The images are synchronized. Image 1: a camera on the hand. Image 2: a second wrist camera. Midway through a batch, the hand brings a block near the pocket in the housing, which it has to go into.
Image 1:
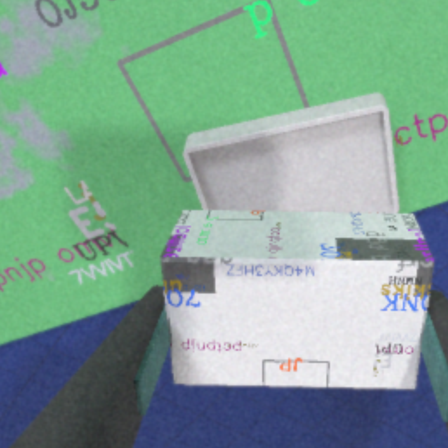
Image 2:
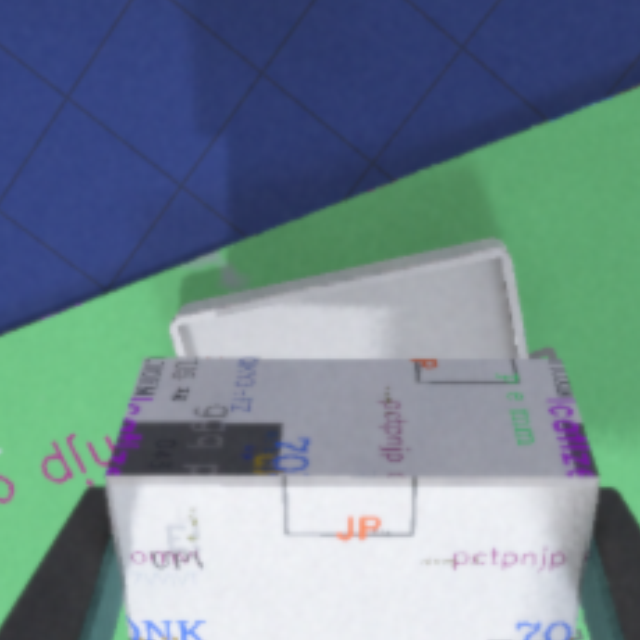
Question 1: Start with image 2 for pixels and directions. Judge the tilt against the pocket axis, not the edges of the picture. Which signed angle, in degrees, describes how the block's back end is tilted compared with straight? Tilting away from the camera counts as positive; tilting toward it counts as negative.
+12°
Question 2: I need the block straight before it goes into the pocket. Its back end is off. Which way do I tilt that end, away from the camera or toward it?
Toward the camera.
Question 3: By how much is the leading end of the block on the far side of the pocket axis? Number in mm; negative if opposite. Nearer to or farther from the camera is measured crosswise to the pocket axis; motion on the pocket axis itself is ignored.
-2
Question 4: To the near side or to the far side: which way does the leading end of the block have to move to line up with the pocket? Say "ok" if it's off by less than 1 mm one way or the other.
far side
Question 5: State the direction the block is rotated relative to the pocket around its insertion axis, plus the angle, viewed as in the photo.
clockwise, 13°
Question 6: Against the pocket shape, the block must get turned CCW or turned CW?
CCW
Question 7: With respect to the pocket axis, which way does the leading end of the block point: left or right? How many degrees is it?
left, 3 degrees
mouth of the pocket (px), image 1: [295, 183]
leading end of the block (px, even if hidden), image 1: [296, 270]
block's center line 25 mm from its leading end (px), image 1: [295, 318]
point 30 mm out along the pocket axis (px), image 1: [297, 239]
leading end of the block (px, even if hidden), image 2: [352, 455]
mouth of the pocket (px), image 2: [357, 383]
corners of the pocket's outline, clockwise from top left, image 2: [176, 325], [501, 256], [533, 439], [226, 498]
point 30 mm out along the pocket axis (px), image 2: [351, 443]
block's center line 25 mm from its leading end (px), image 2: [351, 566]
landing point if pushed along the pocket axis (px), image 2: [360, 370]
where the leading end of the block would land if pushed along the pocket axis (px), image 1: [293, 190]
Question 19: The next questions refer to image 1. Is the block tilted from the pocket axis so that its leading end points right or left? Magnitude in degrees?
right, 1 degree
